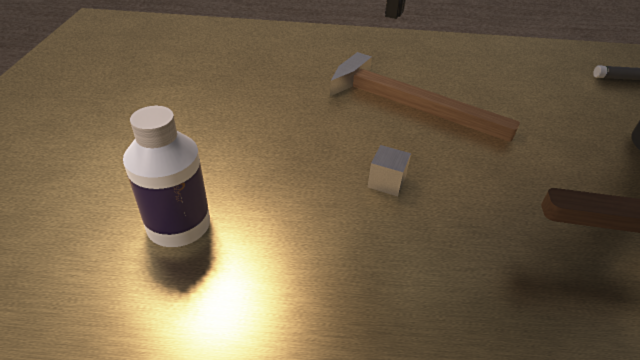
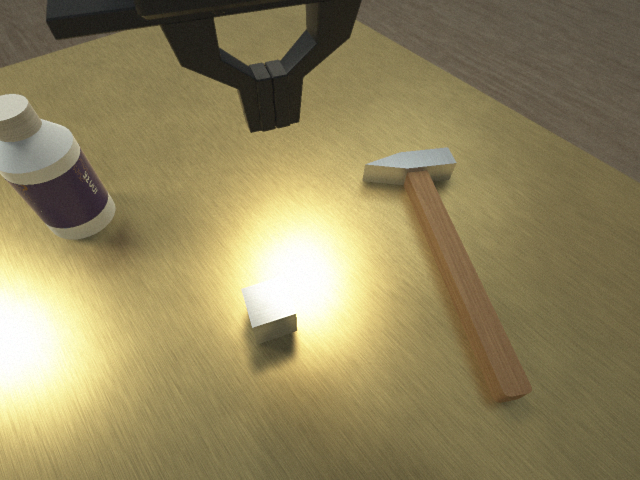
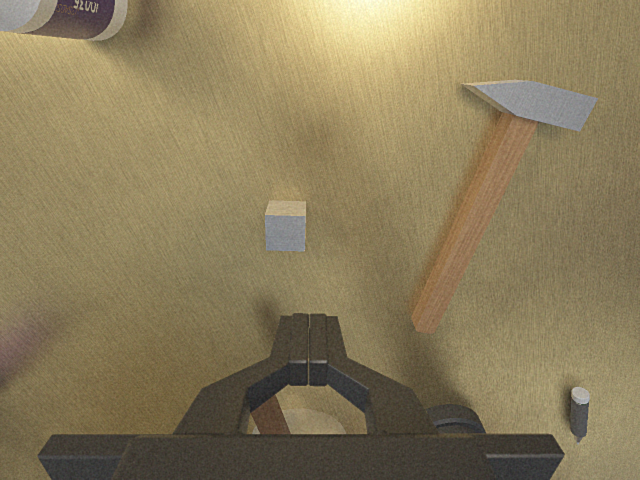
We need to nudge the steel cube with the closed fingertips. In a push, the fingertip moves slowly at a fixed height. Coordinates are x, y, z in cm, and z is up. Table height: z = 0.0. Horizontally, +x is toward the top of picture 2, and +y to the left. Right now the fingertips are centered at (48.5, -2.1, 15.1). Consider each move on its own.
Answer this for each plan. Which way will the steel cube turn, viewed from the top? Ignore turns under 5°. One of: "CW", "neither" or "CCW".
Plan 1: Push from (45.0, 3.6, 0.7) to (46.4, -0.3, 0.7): CW
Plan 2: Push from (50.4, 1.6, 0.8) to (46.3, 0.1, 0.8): CCW
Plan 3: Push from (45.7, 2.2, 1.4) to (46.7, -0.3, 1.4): CW
